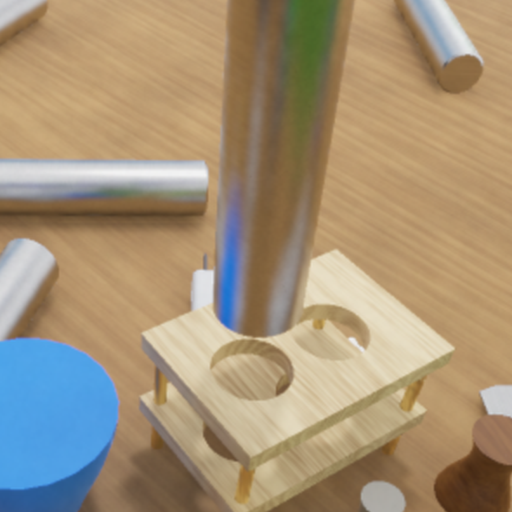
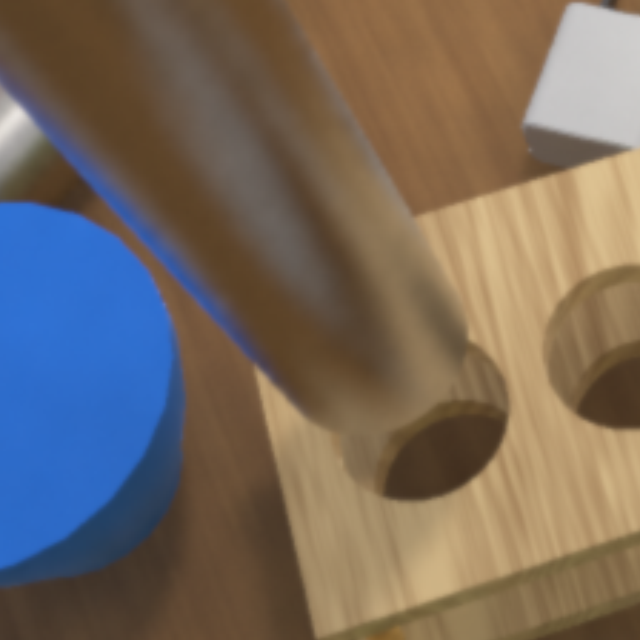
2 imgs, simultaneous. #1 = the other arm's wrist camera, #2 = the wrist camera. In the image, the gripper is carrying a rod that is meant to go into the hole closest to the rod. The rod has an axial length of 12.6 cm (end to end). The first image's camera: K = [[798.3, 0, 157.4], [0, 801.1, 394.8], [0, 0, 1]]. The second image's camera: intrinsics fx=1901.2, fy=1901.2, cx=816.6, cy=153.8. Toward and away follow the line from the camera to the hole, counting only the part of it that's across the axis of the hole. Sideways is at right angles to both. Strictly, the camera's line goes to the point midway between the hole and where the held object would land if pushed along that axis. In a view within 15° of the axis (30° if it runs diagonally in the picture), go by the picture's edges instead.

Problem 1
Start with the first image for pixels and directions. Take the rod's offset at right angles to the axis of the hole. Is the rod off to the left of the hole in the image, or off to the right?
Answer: It's off to the left.
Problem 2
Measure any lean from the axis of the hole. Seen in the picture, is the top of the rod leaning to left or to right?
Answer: left
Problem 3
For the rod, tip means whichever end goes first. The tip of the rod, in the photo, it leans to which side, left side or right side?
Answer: right
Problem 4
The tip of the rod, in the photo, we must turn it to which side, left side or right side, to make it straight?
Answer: left
